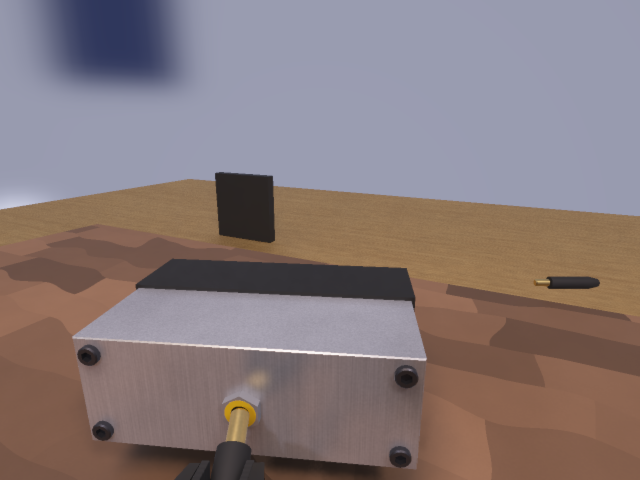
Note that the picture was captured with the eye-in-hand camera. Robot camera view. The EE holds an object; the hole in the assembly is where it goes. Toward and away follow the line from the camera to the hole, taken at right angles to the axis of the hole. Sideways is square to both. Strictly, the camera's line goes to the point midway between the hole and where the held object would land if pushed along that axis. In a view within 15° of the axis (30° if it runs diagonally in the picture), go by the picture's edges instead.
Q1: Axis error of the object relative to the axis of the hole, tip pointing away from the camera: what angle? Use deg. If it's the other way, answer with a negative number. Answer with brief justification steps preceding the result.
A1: If it were straight, the object would be seen about 43° from end-on
It's seen about 61° from end-on
Its tail end leans 61 - 43 = 18° further from the camera, so its tip points nearer to the camera
=> -18
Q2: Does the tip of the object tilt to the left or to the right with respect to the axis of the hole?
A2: left
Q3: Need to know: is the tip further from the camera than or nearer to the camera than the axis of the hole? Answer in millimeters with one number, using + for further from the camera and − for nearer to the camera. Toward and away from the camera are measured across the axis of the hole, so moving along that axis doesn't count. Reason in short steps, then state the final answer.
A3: Tip at [240, 411], hole at [240, 414]
Gap along the axis ≈ 1.9 mm
Pushed straight in, it lands at [242, 407]
Its miss has a component of 7.5 px nearer to the camera
Scale that way ≈ 2.66 px/mm
Offset = 7.5 / 2.66 = 2.8 mm
=> -2.8
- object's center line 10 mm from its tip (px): [234, 445]
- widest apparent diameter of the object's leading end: 13 px
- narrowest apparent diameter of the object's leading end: 7 px
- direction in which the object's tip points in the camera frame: [0.00, -0.60, 0.80]
